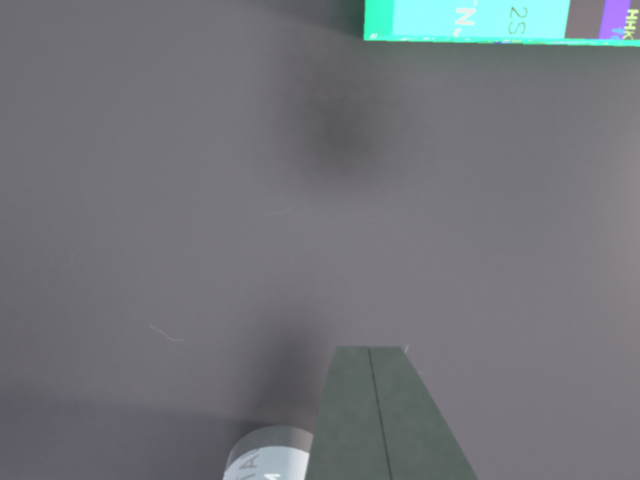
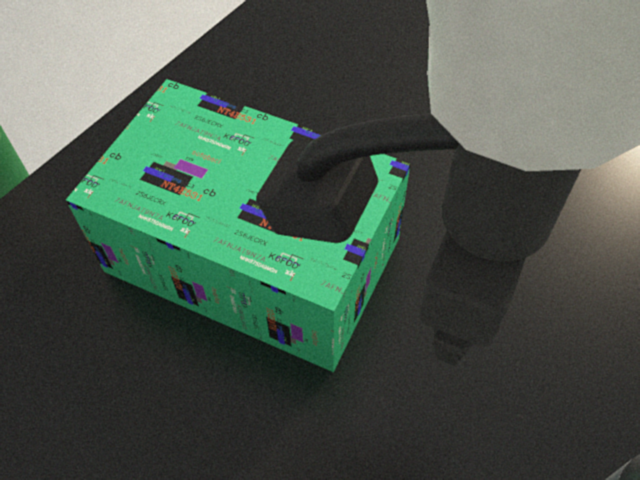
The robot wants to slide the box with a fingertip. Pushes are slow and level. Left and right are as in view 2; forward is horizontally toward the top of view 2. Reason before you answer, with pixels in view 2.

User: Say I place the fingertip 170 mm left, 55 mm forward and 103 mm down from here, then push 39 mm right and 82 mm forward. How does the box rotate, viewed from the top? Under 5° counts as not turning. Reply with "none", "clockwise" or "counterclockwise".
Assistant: Center of mass: (247, 221)
Path: (194, 342) to (251, 250)
The line of the push goes through the center of mass.
That leaves almost no lever to turn it.
Answer: none
